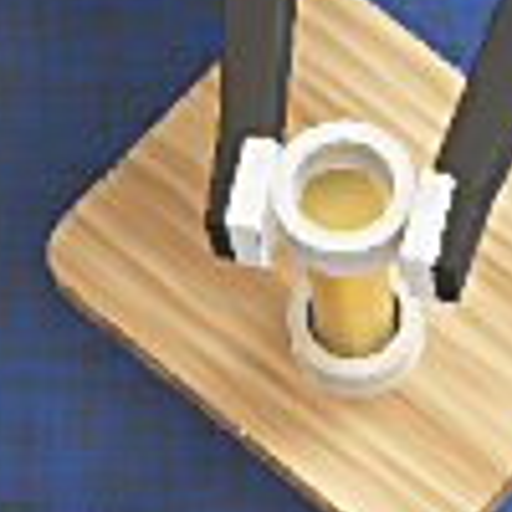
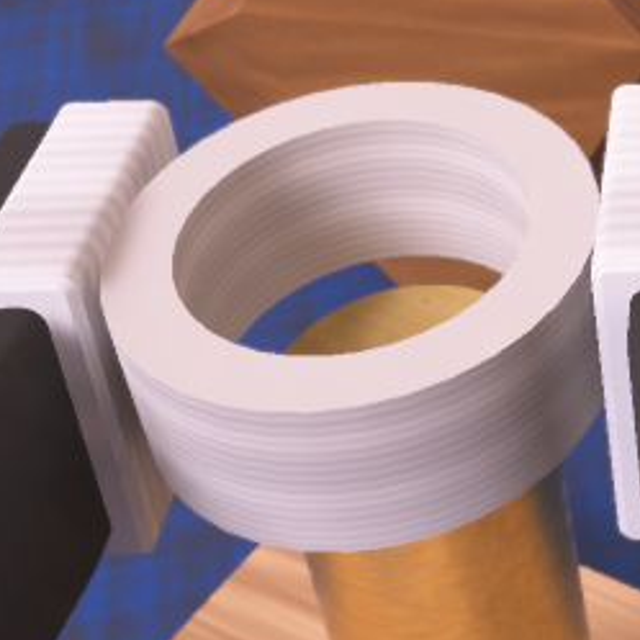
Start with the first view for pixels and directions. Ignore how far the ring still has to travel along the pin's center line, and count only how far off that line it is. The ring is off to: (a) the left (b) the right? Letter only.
b

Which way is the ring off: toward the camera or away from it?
Toward the camera, 1.1 mm.
